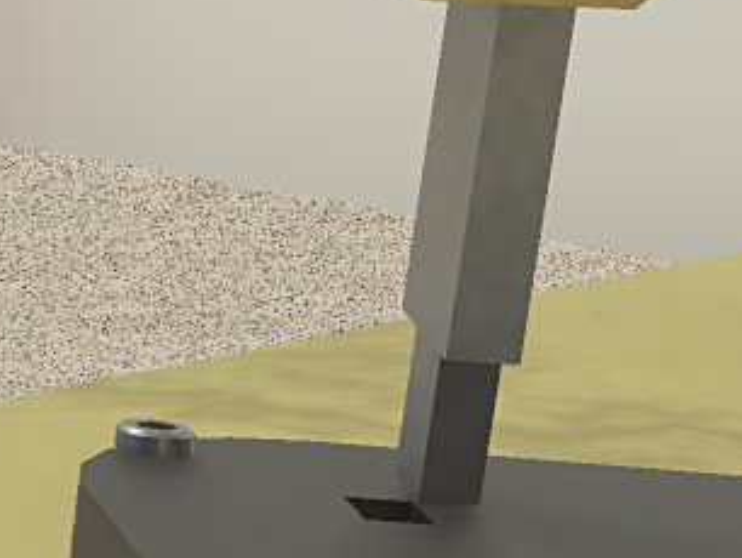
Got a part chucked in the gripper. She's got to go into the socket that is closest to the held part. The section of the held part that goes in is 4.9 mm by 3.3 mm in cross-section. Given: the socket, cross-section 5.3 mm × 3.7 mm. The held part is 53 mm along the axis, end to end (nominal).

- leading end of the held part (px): (436, 490)
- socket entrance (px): (388, 510)
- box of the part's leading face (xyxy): [394, 473, 479, 507]
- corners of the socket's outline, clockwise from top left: (342, 496), (411, 501), (435, 525), (365, 519)
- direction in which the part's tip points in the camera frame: [-0.18, 0.95, 0.27]
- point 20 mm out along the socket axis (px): (439, 127)
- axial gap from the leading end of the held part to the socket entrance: 0.4 mm
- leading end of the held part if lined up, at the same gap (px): (389, 503)
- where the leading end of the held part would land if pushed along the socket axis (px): (435, 497)
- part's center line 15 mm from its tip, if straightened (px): (474, 208)
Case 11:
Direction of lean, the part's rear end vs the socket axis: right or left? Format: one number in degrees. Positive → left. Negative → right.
-1
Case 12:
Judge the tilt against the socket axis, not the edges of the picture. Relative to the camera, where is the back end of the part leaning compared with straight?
Toward the camera
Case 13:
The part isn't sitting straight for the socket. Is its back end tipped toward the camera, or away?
Toward
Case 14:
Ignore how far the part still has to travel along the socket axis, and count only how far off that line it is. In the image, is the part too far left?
No
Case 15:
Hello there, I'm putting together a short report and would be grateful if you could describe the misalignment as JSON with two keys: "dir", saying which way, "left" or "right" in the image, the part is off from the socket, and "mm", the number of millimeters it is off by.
{"dir": "right", "mm": 2.3}
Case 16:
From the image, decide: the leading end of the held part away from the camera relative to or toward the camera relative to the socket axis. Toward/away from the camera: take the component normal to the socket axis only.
away
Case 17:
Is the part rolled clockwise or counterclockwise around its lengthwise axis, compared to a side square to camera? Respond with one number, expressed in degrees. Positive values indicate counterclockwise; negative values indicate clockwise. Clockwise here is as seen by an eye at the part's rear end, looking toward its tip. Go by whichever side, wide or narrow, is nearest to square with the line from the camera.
17
